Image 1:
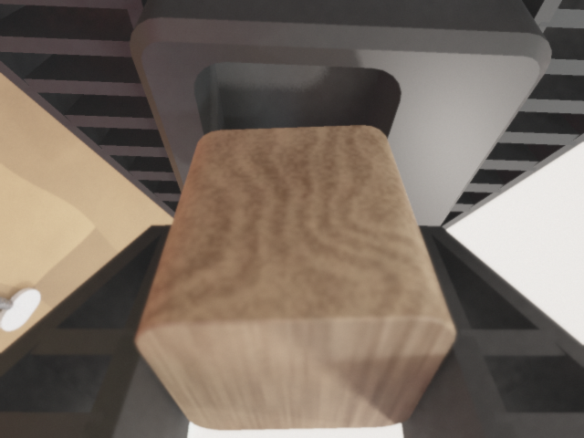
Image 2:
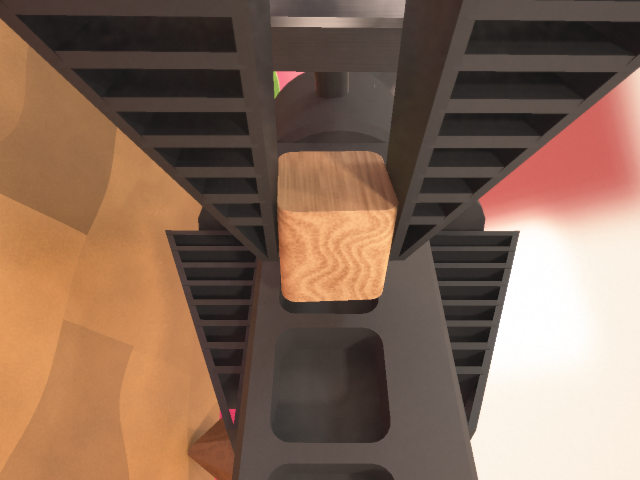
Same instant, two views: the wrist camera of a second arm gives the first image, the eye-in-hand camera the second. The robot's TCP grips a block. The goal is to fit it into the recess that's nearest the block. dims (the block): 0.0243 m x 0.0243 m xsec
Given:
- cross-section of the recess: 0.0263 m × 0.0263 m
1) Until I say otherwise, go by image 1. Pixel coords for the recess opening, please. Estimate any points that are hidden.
(295, 145)
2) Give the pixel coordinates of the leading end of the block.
(294, 202)
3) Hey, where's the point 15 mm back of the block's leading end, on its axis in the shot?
(295, 290)
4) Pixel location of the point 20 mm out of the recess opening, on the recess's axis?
(292, 269)
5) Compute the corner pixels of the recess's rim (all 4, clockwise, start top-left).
(186, 60), (411, 69), (366, 201), (217, 196)
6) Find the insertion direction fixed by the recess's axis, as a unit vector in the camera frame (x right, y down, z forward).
[0.02, -0.83, 0.55]
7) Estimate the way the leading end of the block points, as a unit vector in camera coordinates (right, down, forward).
[-0.01, -0.70, 0.71]
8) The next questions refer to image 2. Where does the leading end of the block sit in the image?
(329, 265)
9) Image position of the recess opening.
(328, 270)
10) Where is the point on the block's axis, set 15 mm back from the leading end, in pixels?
(332, 218)
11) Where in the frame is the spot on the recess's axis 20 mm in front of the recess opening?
(329, 224)
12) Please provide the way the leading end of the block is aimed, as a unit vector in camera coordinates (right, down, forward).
[-0.02, 0.76, 0.65]
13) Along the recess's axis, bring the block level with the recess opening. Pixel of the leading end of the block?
(329, 281)
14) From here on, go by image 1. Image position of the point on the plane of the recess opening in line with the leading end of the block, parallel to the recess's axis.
(295, 161)
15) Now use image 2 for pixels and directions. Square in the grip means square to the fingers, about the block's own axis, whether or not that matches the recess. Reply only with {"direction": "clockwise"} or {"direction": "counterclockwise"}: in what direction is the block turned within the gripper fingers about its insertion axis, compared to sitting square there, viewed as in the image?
{"direction": "counterclockwise"}
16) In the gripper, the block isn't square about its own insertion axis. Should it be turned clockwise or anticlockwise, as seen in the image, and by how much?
clockwise, 2°
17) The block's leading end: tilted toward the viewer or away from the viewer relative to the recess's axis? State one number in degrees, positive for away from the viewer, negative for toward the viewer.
-12
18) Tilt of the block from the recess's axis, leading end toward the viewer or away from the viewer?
Toward
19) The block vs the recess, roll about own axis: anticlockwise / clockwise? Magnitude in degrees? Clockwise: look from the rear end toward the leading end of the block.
4° anticlockwise
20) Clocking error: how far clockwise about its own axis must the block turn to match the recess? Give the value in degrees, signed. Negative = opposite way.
+4
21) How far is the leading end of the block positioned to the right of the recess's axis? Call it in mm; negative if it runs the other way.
+0.2
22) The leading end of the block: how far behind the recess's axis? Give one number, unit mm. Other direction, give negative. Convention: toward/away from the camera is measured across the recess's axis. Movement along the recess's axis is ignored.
-3.4
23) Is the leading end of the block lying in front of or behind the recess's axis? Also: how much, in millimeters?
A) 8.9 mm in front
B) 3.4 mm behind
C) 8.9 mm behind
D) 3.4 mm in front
D
